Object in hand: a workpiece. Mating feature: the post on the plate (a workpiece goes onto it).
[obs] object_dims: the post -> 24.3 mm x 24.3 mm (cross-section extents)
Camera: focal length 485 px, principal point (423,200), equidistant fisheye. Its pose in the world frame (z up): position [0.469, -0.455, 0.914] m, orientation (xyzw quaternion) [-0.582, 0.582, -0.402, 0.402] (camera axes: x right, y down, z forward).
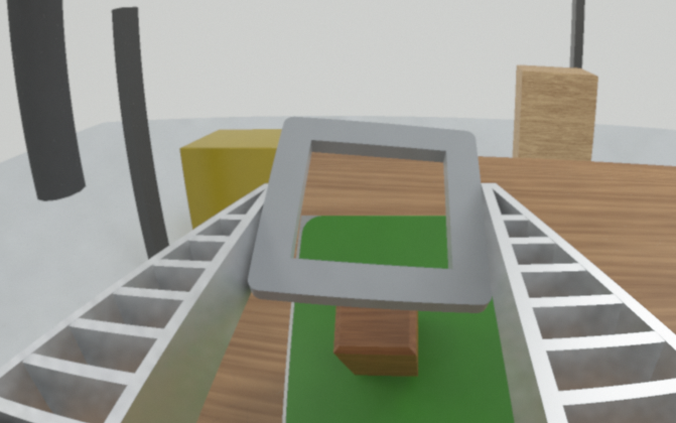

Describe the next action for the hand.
Swing the workpiece's tail end 10 deg to the left and 7 deg nearer to the camera, pivoting on its leading end. Shift the workpiece 7 mm to the left and 12 mm nearer to the camera. Then push it straight on.
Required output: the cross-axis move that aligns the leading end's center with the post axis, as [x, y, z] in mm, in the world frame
[-9.9, 3.0, -8.6]
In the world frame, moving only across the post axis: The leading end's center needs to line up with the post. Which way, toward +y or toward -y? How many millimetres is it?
3 mm +y
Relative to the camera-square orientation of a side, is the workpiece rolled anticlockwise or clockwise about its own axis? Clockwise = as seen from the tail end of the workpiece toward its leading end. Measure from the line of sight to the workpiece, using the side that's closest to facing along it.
Anticlockwise
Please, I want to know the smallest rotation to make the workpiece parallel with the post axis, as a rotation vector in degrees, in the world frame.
[-6, -9, -5]
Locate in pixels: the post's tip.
(375,313)
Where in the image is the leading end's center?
(374,210)
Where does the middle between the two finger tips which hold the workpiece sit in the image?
(378,204)
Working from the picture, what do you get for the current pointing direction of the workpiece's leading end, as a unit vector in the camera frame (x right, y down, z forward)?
[-0.14, 0.60, 0.78]
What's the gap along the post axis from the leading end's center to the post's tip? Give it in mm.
41 mm
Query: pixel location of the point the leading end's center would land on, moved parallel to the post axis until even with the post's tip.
(386,271)
